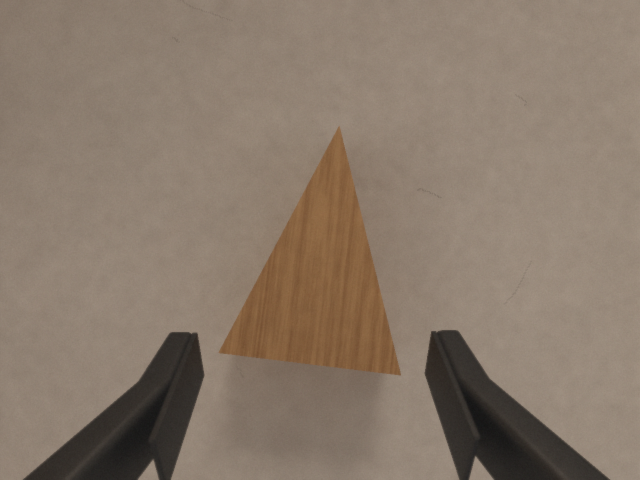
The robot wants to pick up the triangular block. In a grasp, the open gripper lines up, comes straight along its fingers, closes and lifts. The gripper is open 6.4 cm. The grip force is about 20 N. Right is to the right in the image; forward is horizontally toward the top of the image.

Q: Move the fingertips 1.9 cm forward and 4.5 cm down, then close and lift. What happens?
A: It's held firmly, and lifts cleanly.

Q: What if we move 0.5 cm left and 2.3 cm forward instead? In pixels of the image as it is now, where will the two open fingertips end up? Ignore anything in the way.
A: (186, 273) and (409, 272)

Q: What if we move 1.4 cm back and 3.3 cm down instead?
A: (226, 374) and (402, 372)

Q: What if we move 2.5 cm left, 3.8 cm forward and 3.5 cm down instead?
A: (162, 230) and (333, 230)

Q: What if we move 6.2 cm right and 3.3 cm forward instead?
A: (417, 236) and (636, 235)
